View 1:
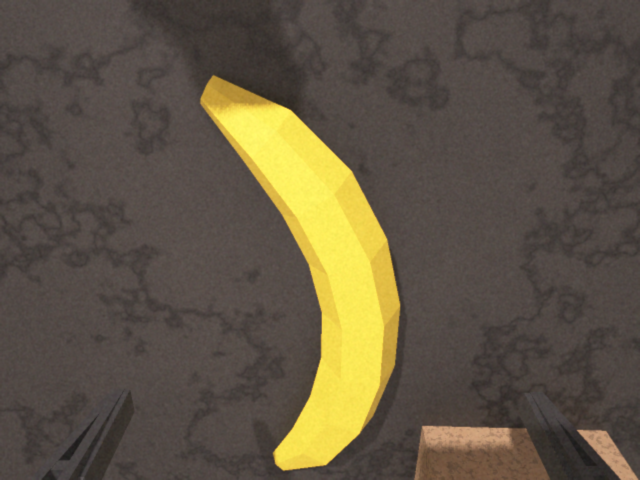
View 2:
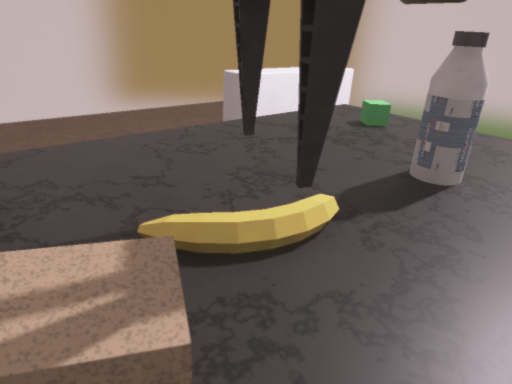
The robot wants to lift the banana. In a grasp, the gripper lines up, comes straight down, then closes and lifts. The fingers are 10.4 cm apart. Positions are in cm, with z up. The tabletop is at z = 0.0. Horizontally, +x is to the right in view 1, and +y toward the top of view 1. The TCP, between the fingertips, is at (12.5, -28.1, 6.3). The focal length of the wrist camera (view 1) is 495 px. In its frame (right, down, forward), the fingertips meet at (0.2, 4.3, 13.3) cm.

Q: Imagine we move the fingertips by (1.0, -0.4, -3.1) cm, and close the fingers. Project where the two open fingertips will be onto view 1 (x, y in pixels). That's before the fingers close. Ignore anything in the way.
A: (197, 342) and (515, 344)

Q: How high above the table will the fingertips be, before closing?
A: 3.2 cm

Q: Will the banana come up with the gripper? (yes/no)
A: no
